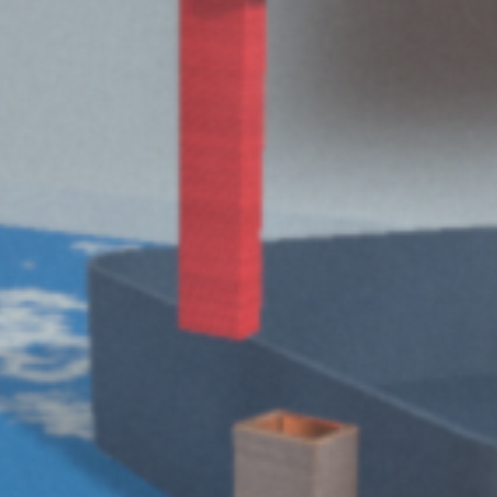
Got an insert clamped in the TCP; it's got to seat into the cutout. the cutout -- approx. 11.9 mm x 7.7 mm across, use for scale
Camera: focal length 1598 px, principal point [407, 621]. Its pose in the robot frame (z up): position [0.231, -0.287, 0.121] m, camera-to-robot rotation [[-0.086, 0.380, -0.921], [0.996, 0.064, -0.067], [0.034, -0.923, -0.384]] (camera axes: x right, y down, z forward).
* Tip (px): [219, 328]
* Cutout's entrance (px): [295, 425]
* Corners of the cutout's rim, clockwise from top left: [247, 423], [279, 413], [343, 426], [313, 438]
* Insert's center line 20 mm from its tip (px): [220, 192]
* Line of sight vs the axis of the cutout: 74 deg
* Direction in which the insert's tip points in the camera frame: [-0.06, 0.90, 0.43]
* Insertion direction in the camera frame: [-0.03, 0.92, 0.38]
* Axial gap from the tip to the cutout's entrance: 12.5 mm
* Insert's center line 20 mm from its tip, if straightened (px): [217, 190]
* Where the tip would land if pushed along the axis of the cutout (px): [220, 410]

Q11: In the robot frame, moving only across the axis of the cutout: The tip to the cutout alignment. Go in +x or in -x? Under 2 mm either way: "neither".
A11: +x

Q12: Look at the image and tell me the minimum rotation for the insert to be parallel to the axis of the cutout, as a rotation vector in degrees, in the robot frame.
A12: [2, -3, 0]

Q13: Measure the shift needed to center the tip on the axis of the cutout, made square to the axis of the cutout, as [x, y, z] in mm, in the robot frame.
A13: [6.0, 12.5, 0.0]

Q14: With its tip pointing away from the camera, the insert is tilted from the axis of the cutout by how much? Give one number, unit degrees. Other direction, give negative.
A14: 3

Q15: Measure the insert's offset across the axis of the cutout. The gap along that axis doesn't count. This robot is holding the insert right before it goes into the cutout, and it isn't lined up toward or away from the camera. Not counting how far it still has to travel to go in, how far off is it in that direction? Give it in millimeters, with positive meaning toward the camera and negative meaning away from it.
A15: -8.1 mm

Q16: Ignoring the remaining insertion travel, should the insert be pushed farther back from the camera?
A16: No.

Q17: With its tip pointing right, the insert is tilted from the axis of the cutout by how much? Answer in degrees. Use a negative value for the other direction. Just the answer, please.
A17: -1

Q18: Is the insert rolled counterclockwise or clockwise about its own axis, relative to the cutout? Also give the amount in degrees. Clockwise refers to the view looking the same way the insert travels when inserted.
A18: 10 deg counterclockwise

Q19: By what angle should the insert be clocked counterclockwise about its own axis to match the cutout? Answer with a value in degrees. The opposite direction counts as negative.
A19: -10
